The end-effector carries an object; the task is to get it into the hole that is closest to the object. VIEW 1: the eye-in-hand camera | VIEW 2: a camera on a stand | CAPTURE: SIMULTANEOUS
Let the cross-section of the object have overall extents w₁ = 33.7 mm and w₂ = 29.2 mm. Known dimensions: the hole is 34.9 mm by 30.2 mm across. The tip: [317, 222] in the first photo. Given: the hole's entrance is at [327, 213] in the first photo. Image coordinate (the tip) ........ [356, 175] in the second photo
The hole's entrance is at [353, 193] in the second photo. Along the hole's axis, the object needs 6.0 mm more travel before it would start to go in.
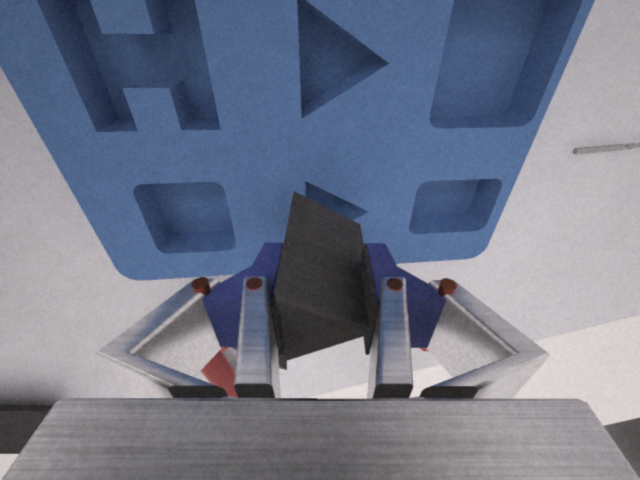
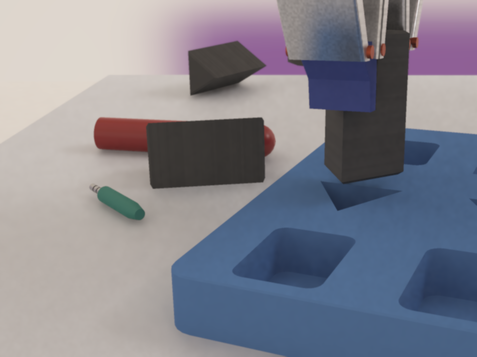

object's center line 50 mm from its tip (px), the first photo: [313, 312]
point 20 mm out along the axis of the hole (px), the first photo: [332, 239]
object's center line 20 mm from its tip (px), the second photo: [357, 126]
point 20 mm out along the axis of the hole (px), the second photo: [354, 145]
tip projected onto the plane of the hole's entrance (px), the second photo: [355, 189]
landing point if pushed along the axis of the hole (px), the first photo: [316, 215]

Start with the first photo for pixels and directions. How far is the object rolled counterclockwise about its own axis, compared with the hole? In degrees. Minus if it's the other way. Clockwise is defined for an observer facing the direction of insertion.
0.3

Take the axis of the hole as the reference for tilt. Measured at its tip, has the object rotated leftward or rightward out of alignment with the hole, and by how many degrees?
Rightward, 6.3°

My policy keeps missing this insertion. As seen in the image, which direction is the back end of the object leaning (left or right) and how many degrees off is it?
Left, 6.3 degrees
